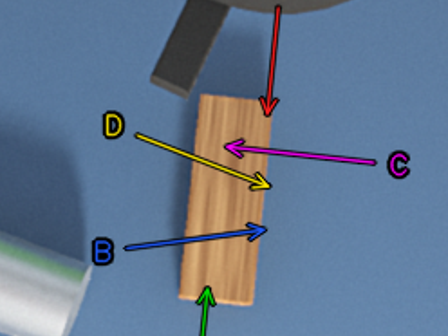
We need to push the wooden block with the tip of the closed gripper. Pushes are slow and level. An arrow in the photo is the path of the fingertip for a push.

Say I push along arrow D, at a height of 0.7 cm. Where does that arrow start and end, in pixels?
From [137, 135] to [267, 186]

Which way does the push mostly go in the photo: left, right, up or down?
right

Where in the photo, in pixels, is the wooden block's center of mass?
[225, 201]

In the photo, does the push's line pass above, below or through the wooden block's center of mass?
Above it

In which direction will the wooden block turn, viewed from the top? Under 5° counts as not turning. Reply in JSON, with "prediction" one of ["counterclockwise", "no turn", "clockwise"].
{"prediction": "clockwise"}
